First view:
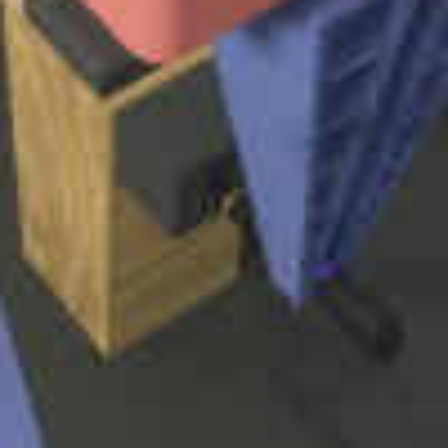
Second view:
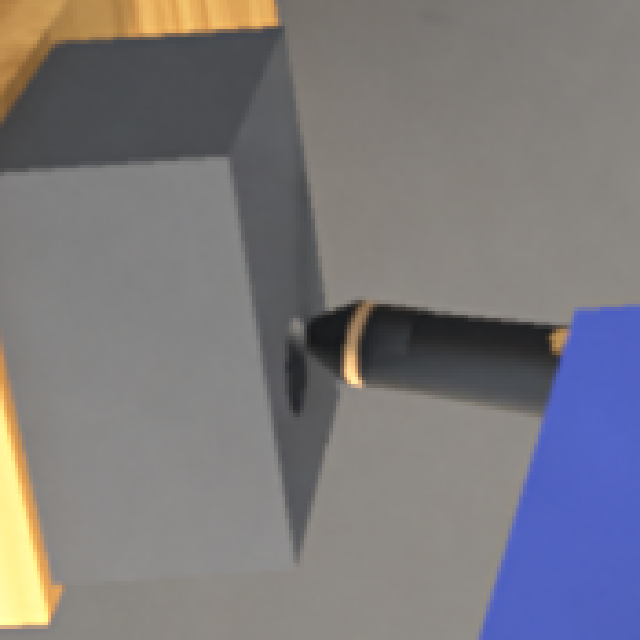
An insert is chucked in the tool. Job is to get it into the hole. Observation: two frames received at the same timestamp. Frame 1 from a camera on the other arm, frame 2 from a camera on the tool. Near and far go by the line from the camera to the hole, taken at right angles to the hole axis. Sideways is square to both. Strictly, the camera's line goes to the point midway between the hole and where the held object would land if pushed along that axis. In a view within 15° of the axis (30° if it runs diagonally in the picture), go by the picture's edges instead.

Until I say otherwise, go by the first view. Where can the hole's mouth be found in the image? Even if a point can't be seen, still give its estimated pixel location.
x=224, y=177

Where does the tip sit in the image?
x=225, y=191

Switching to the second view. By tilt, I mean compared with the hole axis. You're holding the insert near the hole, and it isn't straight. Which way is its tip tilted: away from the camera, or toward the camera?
away

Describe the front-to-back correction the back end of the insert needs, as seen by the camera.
Leaning away from the camera

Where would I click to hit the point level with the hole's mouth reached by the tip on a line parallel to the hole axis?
x=306, y=335

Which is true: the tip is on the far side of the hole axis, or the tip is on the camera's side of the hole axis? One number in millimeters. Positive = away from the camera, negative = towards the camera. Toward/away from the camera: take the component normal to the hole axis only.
3.6

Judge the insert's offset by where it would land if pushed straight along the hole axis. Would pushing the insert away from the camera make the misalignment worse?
Yes

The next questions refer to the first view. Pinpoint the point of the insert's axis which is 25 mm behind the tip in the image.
x=298, y=260

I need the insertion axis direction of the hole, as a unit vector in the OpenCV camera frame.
[-0.55, -0.60, 0.58]

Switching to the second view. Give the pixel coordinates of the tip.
x=312, y=334

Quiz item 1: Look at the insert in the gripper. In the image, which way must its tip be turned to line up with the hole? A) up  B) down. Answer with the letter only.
B

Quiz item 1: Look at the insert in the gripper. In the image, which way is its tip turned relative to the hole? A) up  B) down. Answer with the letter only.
A

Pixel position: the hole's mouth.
x=296, y=366

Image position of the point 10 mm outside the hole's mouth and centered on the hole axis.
x=412, y=358

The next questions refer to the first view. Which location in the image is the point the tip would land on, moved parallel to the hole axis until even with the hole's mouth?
x=223, y=189

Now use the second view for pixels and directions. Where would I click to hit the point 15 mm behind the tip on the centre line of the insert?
x=472, y=358

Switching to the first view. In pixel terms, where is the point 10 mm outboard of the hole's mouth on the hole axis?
x=256, y=209

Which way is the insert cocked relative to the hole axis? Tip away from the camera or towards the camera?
away
